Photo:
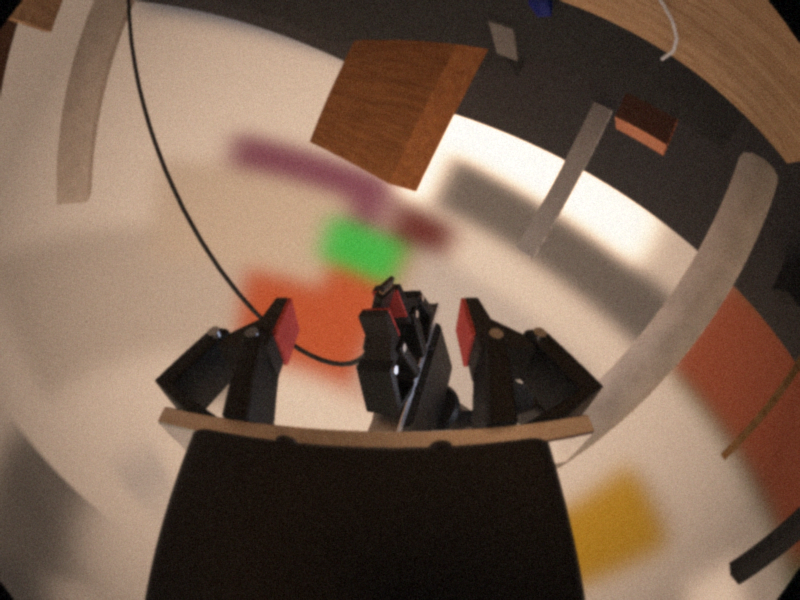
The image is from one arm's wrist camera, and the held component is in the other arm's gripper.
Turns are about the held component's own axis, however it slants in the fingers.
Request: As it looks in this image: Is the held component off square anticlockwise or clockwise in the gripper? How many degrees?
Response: Clockwise, 17°
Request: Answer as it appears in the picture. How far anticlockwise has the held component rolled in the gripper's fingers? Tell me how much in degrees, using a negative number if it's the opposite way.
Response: -17
